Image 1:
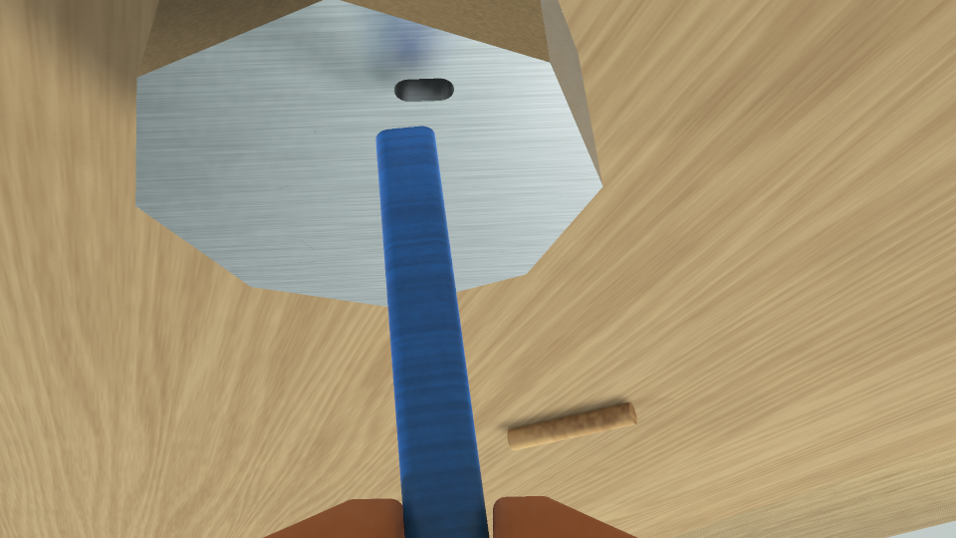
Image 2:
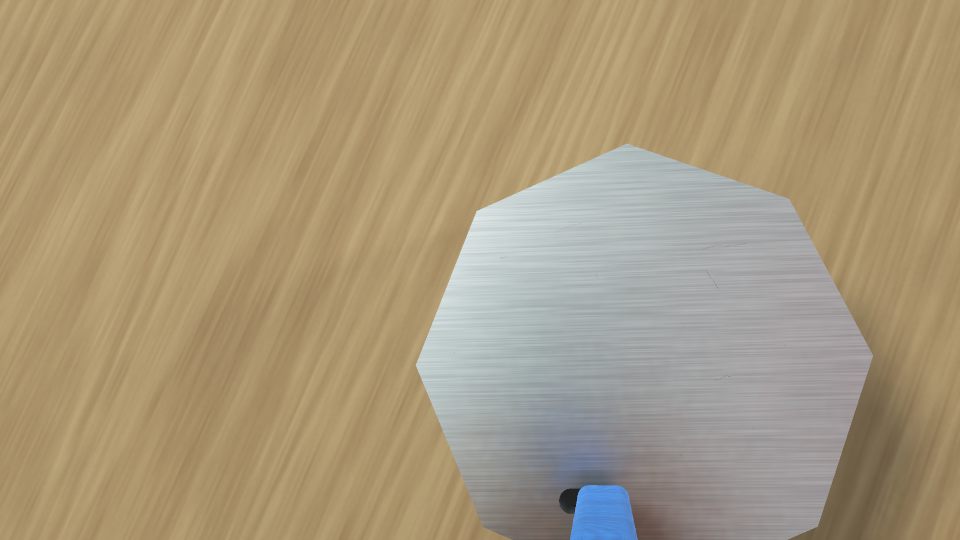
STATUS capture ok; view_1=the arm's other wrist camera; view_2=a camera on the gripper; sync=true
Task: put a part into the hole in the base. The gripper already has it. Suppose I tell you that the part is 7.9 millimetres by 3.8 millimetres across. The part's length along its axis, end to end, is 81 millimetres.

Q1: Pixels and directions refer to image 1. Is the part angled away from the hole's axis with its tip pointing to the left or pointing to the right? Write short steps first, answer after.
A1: Tip at (405, 134)
50 mm back along its center line: (445, 521)
If it were straight, that would be at (404, 526)
The difference has a component of 41.4 px to the right
At about 10.51 px/mm, that's 41.4 / 10.51 = 3.9 mm
Its rear end leans asin(3.9 / 50) = 4° that way, so its tip points to the left
Final answer: left
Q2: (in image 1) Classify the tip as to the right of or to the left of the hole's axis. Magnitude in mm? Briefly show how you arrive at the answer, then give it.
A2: Tip at (405, 134), hole at (424, 90)
Gap along the axis ≈ 6.4 mm
Pushed straight in, it lands at (405, 100)
Its miss has a component of 19.0 px to the left
Scale that way ≈ 7.31 px/mm
Offset = 19.0 / 7.31 = 2.6 mm
Final answer: 2.6 mm left
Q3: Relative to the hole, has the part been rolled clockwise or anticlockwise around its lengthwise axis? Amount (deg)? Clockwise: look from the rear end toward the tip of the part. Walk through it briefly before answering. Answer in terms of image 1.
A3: Across its tip, its midline runs from (379, 137) to (430, 132)
Matched to the hole, that would run from (379, 137) to (430, 132)
So it's rolled about 0°
Final answer: 0 degrees
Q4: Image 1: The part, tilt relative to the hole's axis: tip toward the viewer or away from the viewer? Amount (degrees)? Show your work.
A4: If it were straight, the part would be seen about 47° from end-on
It's seen about 47° from end-on
Its rear end leans 47 - 47 = 0°
Final answer: 0 degrees
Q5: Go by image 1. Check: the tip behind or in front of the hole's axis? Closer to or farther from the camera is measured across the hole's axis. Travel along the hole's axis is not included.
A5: behind
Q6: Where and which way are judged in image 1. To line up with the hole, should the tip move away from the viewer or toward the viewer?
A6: toward
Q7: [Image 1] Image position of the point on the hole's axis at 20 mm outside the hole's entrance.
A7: (426, 208)
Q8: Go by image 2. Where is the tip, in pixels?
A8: (603, 497)
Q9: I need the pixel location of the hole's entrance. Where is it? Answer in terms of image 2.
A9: (583, 501)
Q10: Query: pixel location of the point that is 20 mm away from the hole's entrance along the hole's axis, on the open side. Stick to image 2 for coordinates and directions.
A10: (591, 528)
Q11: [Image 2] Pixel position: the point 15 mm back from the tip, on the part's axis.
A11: (603, 518)
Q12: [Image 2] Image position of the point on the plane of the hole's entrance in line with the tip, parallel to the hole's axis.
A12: (600, 490)
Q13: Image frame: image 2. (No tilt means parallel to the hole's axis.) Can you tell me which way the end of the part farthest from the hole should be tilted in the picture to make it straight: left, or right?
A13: Right
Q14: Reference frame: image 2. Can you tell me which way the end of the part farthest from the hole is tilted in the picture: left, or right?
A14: Left
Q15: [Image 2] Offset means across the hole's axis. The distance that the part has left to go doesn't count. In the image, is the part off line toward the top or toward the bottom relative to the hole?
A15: Toward the top
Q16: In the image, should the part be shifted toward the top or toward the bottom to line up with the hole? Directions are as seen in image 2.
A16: Toward the bottom
